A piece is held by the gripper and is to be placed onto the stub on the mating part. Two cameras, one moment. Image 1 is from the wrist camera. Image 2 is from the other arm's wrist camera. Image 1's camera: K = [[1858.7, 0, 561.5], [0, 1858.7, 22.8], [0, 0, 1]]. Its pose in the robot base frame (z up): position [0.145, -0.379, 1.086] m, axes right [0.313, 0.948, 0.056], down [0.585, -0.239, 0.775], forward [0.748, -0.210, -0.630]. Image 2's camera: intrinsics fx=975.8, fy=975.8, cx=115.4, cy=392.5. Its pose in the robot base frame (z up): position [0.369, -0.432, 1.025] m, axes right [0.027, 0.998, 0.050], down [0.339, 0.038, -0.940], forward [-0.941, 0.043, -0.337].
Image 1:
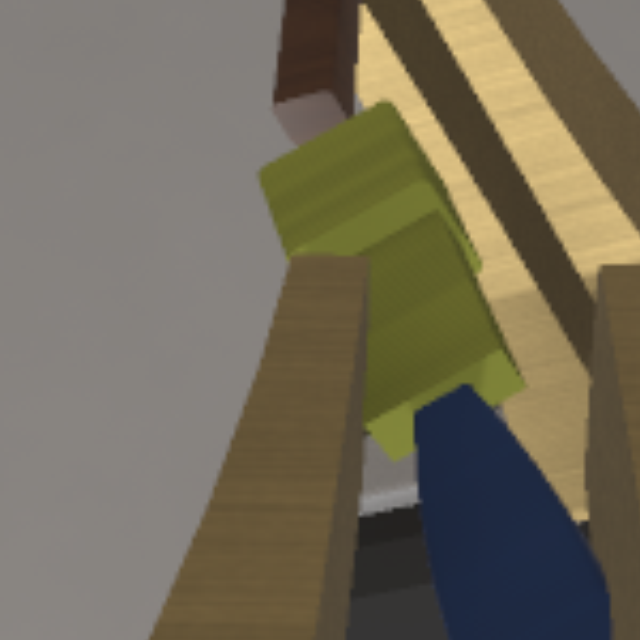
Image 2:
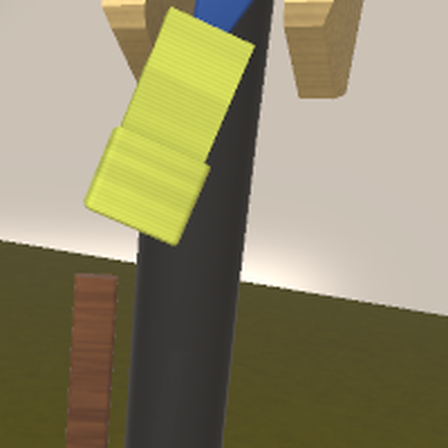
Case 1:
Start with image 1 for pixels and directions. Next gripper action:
Tilt the piece's tail end 18 degrees to the left and 8 degrees away from the viewer, pivoting on its leading end. Shift the piece 3 mm to the left and 1 mm away from the viewer. Then push it straight on.
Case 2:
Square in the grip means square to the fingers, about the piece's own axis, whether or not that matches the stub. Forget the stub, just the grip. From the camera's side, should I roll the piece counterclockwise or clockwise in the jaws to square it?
clockwise
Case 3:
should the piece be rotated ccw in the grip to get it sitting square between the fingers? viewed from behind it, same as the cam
no
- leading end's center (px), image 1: [352, 178]
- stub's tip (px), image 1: [312, 119]
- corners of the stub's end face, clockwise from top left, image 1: [268, 105], [329, 89], [356, 132], [295, 148]
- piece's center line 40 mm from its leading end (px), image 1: [527, 601]
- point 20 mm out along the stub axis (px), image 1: [293, 323]
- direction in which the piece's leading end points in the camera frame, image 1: [-0.35, -0.57, 0.74]
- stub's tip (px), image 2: [96, 275]
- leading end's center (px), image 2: [127, 224]
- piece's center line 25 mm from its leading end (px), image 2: [213, 19]
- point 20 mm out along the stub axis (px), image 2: [106, 104]
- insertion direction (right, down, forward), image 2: [-0.06, 0.98, 0.21]
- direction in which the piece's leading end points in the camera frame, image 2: [-0.39, 0.90, 0.20]
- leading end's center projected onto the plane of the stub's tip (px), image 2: [124, 278]
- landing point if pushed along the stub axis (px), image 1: [356, 117]
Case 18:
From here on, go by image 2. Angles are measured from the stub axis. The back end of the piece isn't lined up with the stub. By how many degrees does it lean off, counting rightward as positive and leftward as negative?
+19°
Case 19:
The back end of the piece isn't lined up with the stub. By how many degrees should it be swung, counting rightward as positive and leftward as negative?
-19°
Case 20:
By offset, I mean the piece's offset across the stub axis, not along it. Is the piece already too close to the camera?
Yes
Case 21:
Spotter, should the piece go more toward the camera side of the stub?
No
